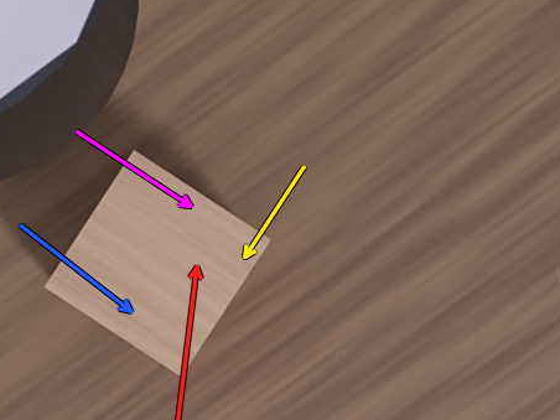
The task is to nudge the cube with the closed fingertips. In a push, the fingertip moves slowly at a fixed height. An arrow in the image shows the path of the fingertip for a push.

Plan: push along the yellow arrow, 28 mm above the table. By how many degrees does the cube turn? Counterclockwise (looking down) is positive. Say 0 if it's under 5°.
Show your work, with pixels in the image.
The push goes from (303, 167) to (245, 257).
In the image, it goes mostly down.
The center of mass is at (156, 263).
The push's line passes right of the center of mass.
Pushing down, right of the center of mass, turns it clockwise.
Answer: -17
